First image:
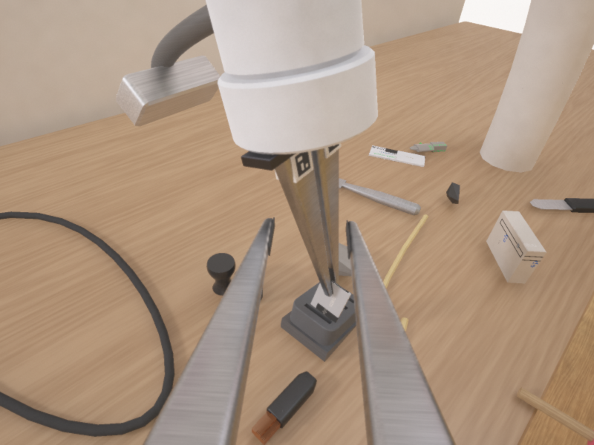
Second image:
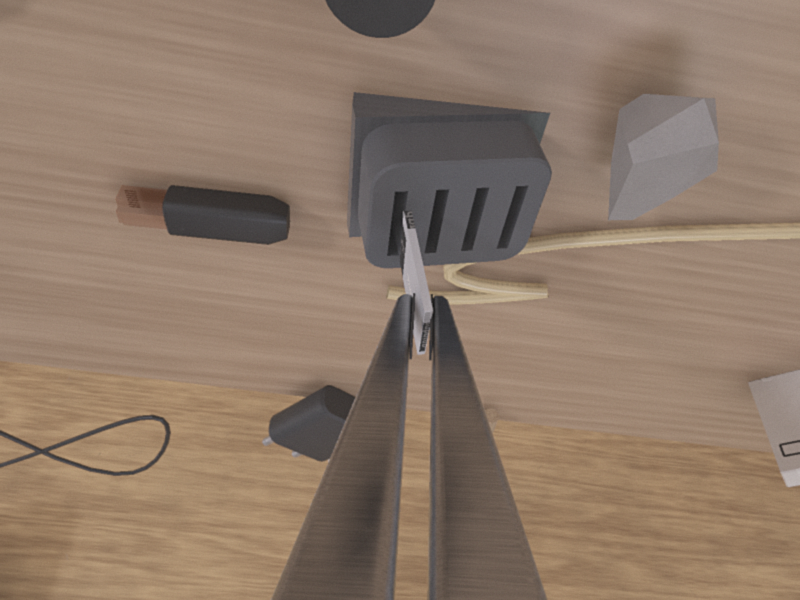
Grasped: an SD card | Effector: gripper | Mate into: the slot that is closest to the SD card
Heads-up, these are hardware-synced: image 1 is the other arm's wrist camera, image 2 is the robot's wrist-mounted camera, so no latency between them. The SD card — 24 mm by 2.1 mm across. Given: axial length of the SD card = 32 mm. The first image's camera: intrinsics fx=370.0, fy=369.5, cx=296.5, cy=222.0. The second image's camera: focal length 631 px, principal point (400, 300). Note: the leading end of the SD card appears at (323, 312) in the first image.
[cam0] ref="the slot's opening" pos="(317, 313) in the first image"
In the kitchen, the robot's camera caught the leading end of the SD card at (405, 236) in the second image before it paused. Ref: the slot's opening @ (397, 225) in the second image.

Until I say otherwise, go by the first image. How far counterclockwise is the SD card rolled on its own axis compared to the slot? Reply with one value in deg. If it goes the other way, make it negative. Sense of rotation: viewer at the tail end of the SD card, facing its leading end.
4

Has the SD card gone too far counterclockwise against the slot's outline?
Yes

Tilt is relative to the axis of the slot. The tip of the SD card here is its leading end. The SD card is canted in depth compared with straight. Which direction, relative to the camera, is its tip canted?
Away from the camera

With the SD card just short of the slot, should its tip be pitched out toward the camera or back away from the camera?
Out toward the camera

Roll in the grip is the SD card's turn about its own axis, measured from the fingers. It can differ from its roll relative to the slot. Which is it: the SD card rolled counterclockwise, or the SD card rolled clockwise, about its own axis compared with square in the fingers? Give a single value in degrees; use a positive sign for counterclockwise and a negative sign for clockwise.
-3

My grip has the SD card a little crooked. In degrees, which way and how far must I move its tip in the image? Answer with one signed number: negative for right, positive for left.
-6°

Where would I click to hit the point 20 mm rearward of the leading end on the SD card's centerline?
(331, 295)

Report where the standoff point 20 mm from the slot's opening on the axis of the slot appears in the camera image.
(323, 294)

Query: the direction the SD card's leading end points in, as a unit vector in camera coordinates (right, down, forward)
[-0.27, 0.78, 0.57]

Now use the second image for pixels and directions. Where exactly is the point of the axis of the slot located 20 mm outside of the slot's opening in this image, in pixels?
(409, 278)

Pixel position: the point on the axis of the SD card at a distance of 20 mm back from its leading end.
(417, 295)

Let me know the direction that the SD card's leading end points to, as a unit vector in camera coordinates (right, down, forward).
[-0.16, -0.85, 0.50]

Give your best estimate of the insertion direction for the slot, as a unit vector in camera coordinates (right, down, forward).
[-0.17, -0.78, 0.60]

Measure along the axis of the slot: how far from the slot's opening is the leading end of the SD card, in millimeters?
1.8 mm

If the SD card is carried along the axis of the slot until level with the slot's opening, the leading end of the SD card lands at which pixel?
(404, 232)

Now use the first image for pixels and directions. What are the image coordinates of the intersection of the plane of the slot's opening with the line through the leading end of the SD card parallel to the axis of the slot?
(322, 314)
